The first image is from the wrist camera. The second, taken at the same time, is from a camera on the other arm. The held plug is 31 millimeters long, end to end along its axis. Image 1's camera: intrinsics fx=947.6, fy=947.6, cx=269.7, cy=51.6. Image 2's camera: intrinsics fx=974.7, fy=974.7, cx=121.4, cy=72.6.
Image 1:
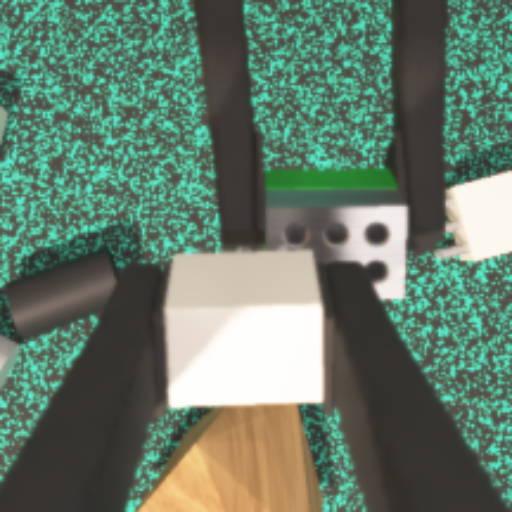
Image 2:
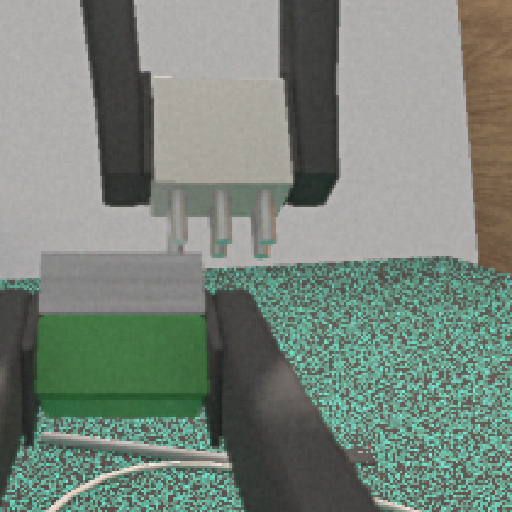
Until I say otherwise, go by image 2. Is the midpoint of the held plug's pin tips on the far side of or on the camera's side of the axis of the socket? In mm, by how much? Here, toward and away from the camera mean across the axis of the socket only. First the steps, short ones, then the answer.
Image 2: leading end at (221, 249), socket at (121, 270)
Image 1: leading end at (244, 273), socket at (336, 253)
Let g be the gap along the axis, d the offset away from image 2's camera, and s the offset to the right in image 2
s ≈ 18.1 mm
In image 2 it looks 3.7 mm out along the axis: 0.95 g - 0.3 d + 0.02 s = 3.7
In image 1 it looks -0.4 mm out along the axis: 0.41 g + 0.87 d - 0.26 s = -0.4
Solving: g = 4.4 mm, d = 2.9 mm
Answer: Far side, 2.9 mm

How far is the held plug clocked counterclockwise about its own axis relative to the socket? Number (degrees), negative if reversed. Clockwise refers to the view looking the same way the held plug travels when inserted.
1
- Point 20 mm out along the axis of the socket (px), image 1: (347, 300)
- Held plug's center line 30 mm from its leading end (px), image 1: (244, 352)
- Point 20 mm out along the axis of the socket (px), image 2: (121, 167)
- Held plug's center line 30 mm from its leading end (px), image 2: (213, 103)
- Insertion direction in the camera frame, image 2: [0.00, 0.88, -0.48]
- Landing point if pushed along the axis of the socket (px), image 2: (222, 273)
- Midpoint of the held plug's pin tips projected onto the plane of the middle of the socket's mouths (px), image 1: (244, 263)

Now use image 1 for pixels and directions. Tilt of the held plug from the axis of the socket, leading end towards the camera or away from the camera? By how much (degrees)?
0°
